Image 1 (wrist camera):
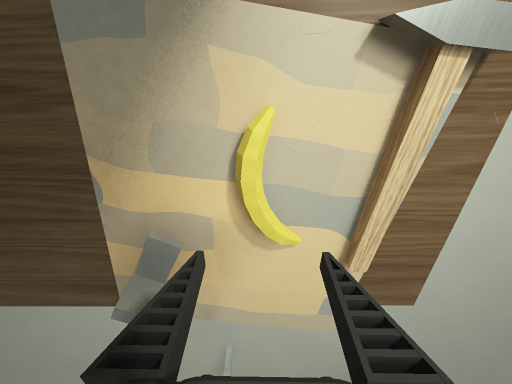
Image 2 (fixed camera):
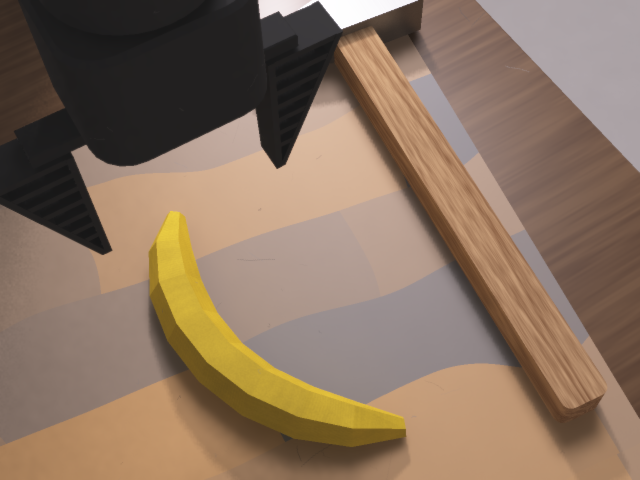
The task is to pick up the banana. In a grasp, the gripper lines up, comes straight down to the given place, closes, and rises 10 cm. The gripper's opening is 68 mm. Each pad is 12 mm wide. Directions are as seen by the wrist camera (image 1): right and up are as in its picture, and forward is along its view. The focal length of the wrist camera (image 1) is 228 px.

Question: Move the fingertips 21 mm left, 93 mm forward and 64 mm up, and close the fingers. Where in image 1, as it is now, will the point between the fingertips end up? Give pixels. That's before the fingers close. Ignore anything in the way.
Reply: (239, 167)

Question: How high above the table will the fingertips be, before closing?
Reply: 6 mm

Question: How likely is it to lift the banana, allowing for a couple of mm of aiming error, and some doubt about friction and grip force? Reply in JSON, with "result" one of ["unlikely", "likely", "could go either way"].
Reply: {"result": "likely"}
